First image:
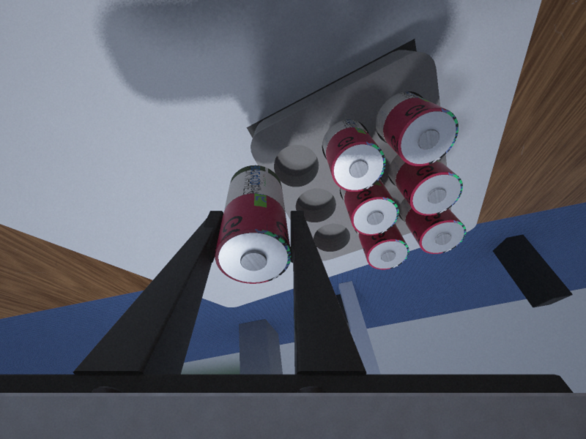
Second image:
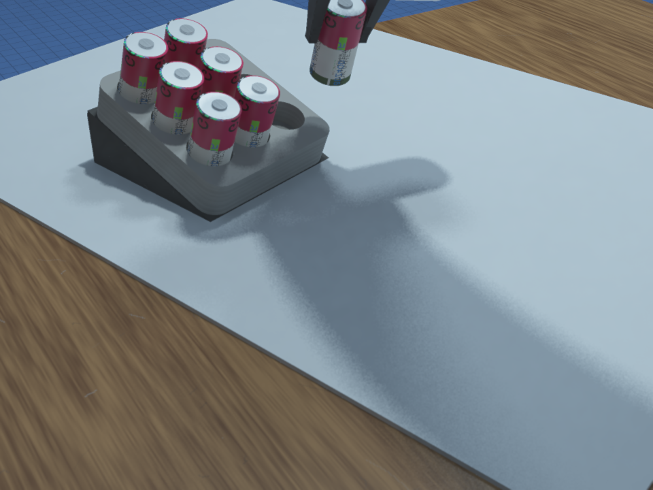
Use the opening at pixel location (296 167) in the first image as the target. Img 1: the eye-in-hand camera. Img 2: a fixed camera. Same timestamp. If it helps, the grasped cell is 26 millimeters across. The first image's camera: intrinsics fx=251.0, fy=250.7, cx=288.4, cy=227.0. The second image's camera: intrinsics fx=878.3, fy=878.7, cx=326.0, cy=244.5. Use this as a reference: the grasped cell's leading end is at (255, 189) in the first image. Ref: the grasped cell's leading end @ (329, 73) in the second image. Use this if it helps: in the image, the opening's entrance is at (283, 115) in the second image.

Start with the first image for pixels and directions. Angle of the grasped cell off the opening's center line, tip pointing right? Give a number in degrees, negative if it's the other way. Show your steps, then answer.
Tip at (255, 189)
50 mm back along its center line: (253, 259)
If it were straight, that would be at (240, 260)
The difference has a component of 13.0 px right
At about 2.94 px/mm, that's 13.0 / 2.94 = 4.4 mm
Its back end leans asin(4.4 / 50) = 5° that way, so its tip points left
Final answer: -5
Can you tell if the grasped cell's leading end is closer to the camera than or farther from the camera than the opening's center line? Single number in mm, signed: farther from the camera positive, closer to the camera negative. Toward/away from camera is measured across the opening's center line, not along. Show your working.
The first image: tip at (255, 189), opening at (296, 167)
The second image: tip at (329, 73), opening at (283, 115)
Let g be the gap along the axis, d the offset away from the first image's camera, and s the offset to the right in the first image
s ≈ -21.4 mm
In the first image it looks 9.5 mm out along the axis: 0.4 g + 0.9 d + 0.15 s = 9.5
In the second image it looks 32.9 mm out along the axis: 0.8 g + 0.55 d - 0.25 s = 32.9
Solving: g = 35.6 mm, d = -1.7 mm
Final answer: -1.7
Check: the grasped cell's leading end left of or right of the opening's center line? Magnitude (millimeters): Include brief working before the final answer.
Tip at (255, 189), opening at (296, 167)
Gap along the axis ≈ 36.0 mm
Pushed straight in, it lands at (262, 161)
Its miss has a component of 34.7 px left
Scale that way ≈ 1.62 px/mm
Offset = 34.7 / 1.62 = 21.4 mm
Final answer: 21.4 mm left
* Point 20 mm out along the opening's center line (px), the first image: (297, 181)
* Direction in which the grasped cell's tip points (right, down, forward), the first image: [-0.09, -0.60, 0.79]
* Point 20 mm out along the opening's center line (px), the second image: (290, 90)
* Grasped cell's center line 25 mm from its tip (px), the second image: (337, 39)
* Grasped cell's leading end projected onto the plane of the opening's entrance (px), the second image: (315, 118)
